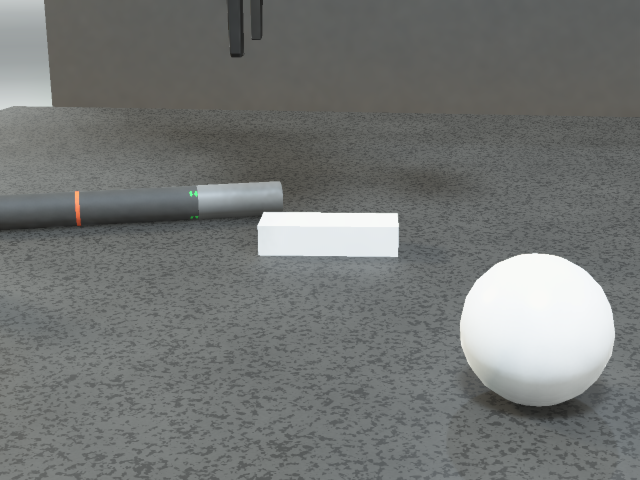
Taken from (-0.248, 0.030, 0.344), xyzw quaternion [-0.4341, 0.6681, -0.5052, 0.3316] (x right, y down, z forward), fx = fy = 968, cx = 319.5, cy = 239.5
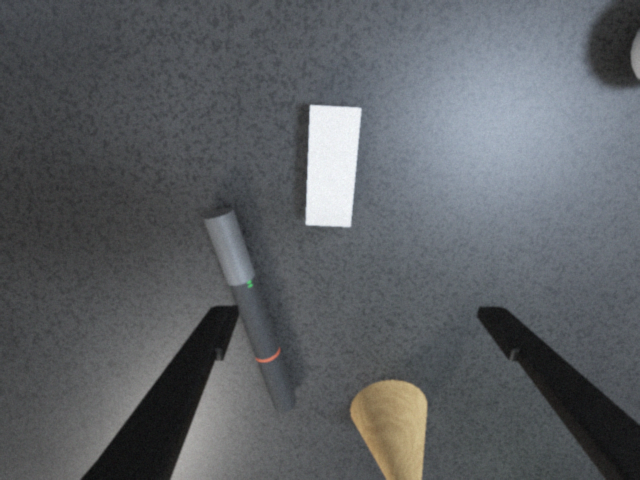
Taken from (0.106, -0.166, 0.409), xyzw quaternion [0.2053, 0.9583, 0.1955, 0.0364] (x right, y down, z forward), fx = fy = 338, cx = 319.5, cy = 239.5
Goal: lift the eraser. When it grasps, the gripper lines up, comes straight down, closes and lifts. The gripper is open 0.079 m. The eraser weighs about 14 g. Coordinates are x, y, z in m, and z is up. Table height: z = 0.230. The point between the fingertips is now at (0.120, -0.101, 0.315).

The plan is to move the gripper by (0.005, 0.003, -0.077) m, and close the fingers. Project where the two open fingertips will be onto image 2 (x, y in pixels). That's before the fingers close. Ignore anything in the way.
(262, 235) and (407, 236)

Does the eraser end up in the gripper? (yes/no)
no
